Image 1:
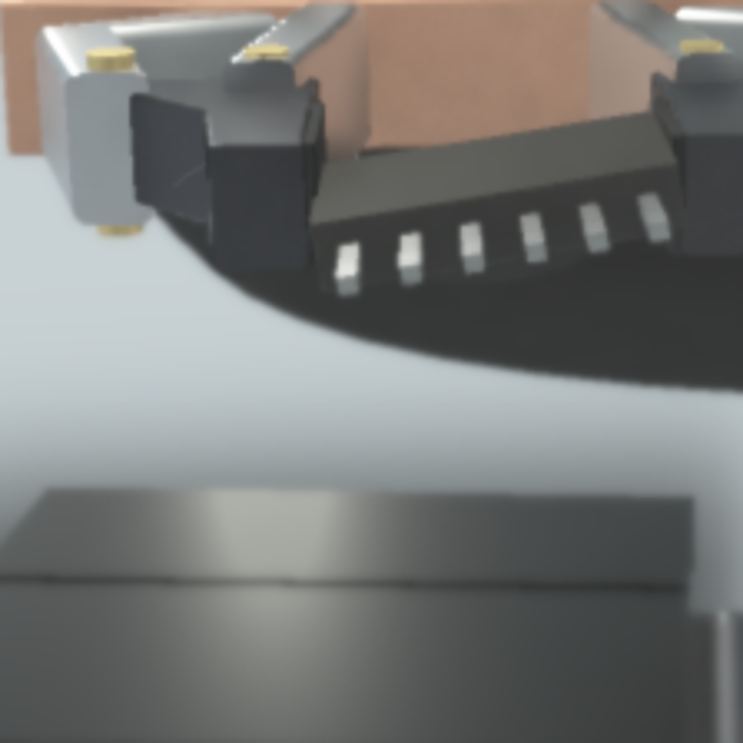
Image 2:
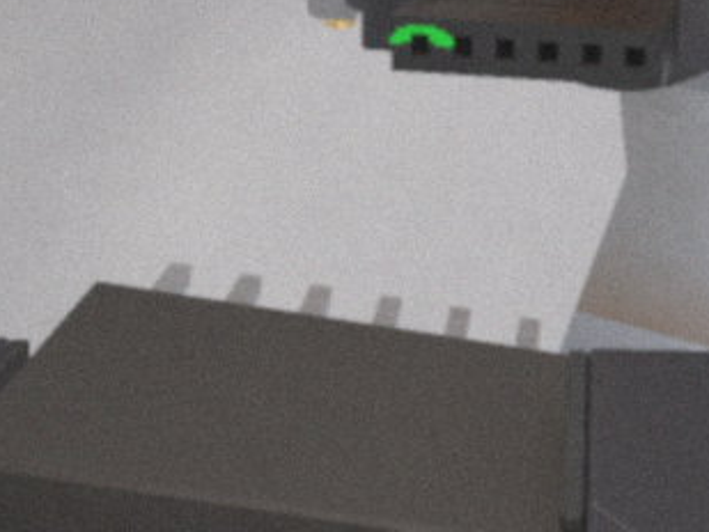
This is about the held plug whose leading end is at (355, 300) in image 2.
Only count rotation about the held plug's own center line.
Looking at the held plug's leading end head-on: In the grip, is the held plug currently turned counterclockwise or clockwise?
Counterclockwise

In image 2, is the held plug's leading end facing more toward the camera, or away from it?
Away
